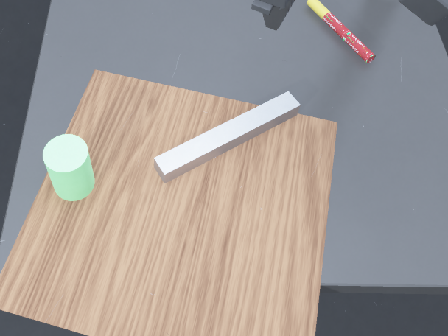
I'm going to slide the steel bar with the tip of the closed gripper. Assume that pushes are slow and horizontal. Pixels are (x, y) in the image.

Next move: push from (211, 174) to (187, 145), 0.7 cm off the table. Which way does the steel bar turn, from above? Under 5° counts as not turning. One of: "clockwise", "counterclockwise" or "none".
clockwise
